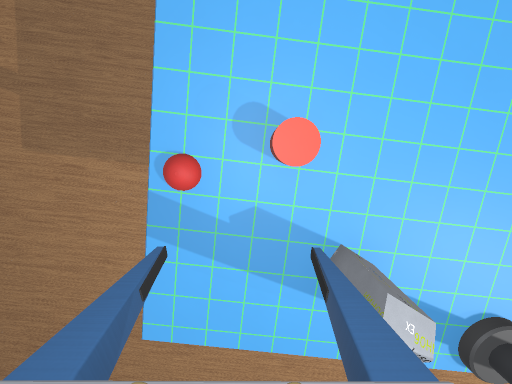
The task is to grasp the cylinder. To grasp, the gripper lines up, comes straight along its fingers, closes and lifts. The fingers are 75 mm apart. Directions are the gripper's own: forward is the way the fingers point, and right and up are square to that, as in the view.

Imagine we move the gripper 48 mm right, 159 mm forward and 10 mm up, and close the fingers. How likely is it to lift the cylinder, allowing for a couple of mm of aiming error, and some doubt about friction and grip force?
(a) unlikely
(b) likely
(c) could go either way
c

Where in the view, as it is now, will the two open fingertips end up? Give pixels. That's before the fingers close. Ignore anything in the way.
[257, 153] and [322, 153]

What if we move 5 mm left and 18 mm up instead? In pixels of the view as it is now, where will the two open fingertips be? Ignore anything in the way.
[150, 221] and [304, 222]

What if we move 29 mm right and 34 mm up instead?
[218, 191] and [381, 192]
